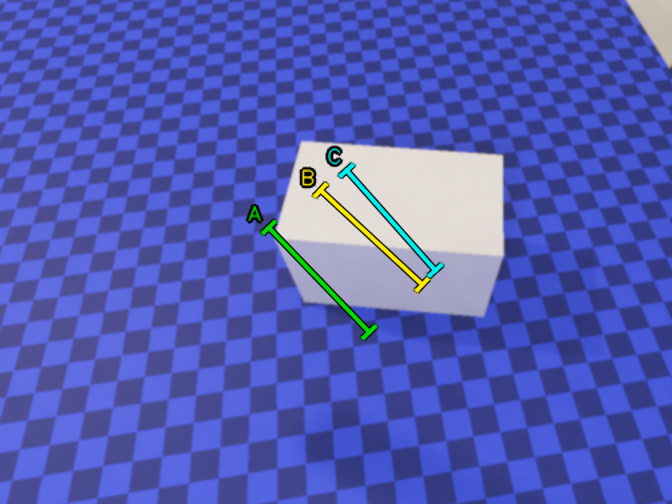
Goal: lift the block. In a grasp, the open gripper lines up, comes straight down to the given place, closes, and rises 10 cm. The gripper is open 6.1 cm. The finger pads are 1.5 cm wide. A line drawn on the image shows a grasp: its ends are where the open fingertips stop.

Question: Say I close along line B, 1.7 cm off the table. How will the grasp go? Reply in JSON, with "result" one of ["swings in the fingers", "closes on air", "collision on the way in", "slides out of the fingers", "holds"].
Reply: {"result": "collision on the way in"}
